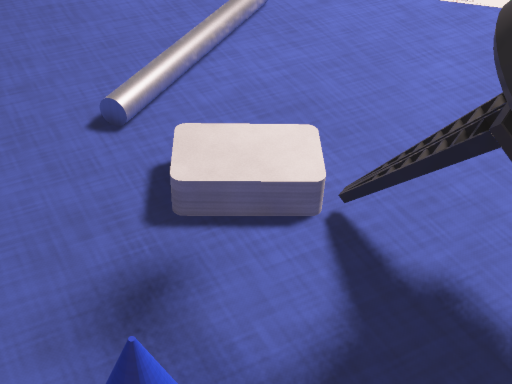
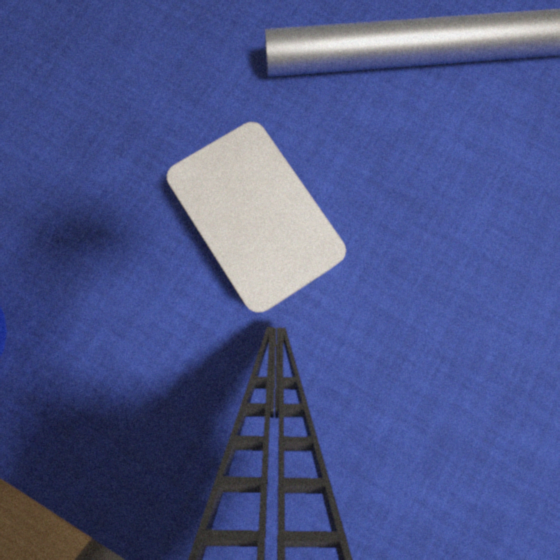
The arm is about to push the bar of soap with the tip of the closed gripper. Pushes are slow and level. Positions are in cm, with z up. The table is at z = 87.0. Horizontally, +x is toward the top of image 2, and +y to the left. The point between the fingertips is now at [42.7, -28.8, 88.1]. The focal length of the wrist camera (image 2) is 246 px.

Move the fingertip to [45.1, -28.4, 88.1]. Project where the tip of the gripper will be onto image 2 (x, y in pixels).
[268, 280]

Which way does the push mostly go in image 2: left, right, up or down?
up

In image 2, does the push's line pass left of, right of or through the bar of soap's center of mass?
Through it

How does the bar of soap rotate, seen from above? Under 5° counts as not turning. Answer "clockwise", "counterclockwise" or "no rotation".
no rotation
